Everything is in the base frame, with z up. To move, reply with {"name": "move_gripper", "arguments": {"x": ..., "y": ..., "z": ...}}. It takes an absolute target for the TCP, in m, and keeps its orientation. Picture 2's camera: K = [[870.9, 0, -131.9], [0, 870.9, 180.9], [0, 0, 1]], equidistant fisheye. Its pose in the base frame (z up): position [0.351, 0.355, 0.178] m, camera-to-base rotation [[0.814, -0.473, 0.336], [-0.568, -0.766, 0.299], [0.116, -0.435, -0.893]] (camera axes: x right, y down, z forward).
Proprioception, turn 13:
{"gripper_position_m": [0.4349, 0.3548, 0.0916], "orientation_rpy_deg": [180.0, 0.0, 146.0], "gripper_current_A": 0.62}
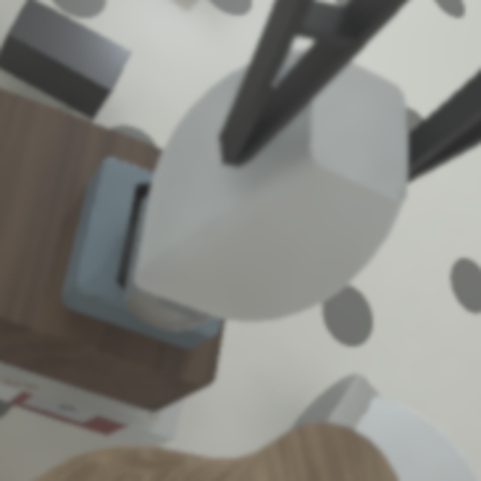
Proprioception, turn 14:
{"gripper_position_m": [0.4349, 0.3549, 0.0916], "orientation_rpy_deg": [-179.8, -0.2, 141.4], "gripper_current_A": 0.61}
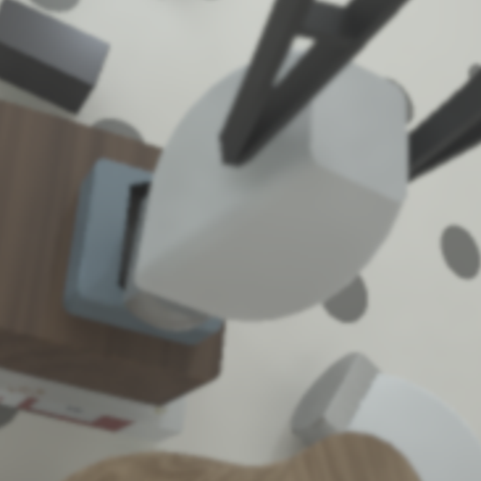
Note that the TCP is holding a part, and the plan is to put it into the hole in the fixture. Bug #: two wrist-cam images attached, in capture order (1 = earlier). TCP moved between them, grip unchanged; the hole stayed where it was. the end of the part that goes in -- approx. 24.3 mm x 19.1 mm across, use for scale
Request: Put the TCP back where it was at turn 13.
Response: {"name": "move_gripper", "arguments": {"x": 0.4349, "y": 0.3548, "z": 0.0916}}
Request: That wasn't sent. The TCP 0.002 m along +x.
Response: {"name": "move_gripper", "arguments": {"x": 0.4369, "y": 0.3549, "z": 0.0916}}
